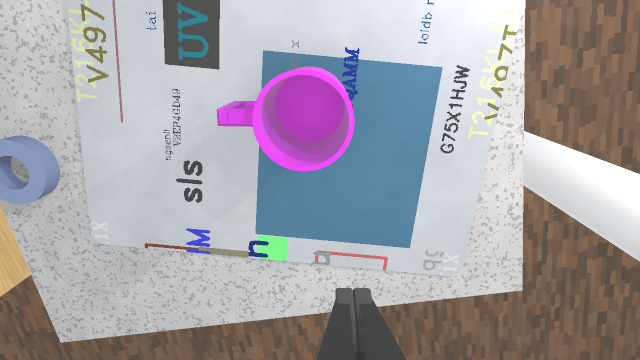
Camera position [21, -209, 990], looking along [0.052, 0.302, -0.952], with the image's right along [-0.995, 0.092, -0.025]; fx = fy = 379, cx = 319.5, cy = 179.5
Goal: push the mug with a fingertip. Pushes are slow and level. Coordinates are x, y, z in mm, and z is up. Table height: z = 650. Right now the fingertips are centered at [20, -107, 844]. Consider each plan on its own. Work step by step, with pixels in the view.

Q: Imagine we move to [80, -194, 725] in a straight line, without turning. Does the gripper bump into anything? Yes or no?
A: Path of the gripper's tip: [352, 296] to [245, 88]
Height above the table: 194 mm to 75 mm
After 142 mm, a finger hits the mug at [254, 103].
Answer: Yes

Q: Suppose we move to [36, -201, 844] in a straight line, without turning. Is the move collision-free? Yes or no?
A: Path of the gripper's tip: [352, 296] to [293, 84]
Height above the table: 194 mm to 194 mm
Nothing is in the way.
Answer: Yes

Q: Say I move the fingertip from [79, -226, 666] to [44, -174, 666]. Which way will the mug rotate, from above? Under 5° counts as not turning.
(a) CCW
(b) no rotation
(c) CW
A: Center of mass: [299, 112]
Path: [257, 43] to [306, 103]
Looking along the push, its line passes 6 mm left of the center of mass.
Pushing on the left turns it clockwise.
Answer: c
